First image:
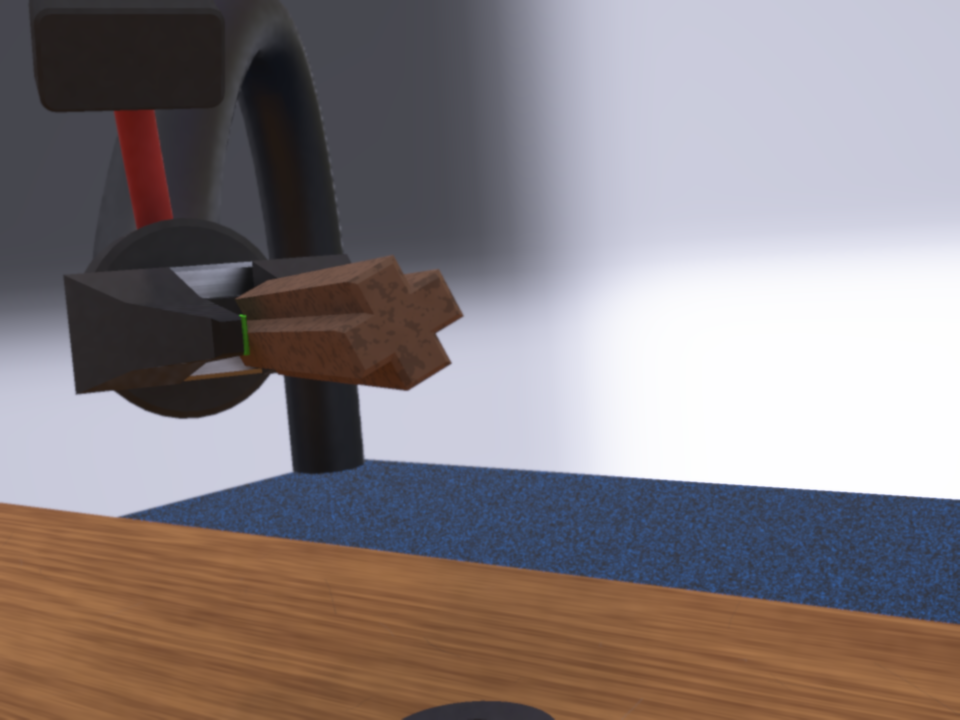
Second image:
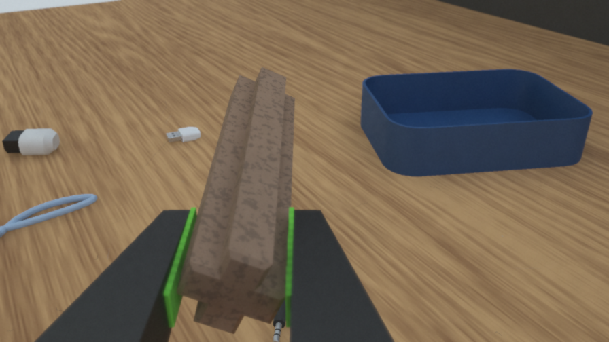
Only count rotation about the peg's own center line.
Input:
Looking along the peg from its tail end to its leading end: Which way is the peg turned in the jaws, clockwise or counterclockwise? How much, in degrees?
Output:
clockwise, 24°
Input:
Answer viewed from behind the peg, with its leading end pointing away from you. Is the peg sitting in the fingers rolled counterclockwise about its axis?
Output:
no
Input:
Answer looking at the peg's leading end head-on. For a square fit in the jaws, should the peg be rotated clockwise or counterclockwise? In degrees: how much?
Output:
clockwise, 24°
